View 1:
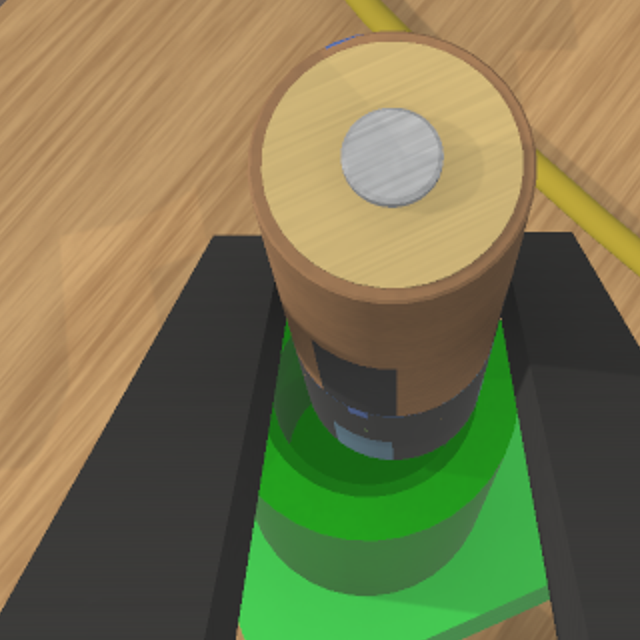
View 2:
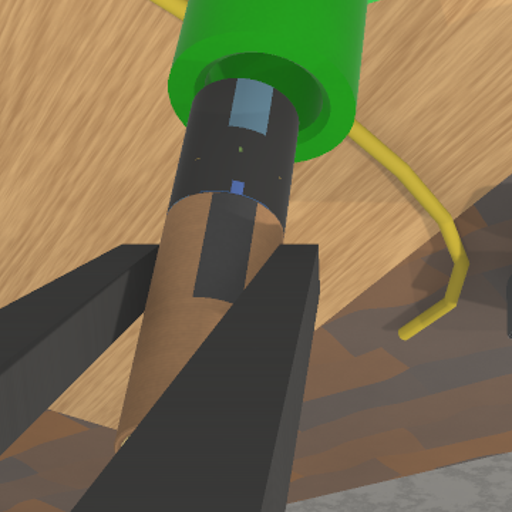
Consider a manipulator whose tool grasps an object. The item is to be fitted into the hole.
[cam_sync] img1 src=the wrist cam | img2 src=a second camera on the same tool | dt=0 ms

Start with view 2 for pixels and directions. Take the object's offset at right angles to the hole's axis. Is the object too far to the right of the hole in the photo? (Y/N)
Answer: N

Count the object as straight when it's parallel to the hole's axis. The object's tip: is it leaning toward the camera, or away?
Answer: away

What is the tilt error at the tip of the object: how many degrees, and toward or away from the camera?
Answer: 3° away from the camera

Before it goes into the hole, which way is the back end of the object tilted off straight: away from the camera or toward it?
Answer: The back end is tilted 3° toward the camera.

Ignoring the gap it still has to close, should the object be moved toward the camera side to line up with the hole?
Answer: Yes
